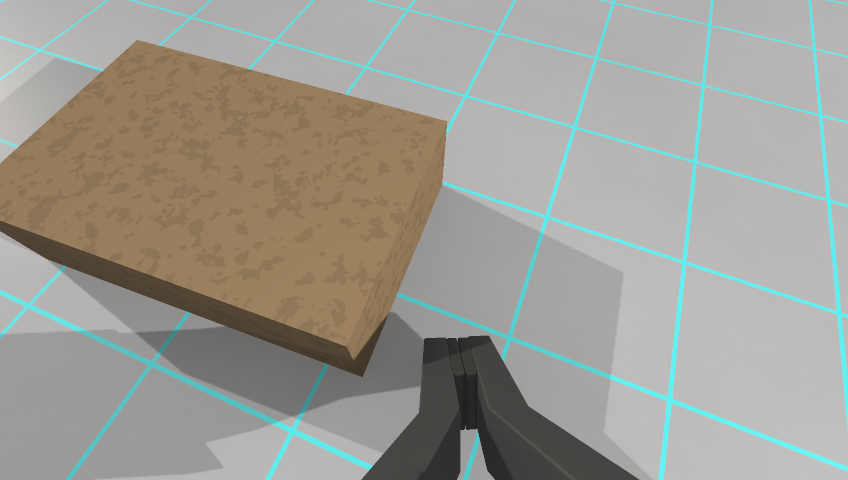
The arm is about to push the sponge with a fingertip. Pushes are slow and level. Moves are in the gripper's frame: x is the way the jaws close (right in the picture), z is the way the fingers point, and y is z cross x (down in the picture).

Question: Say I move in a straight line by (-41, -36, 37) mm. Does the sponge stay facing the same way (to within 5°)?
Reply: No
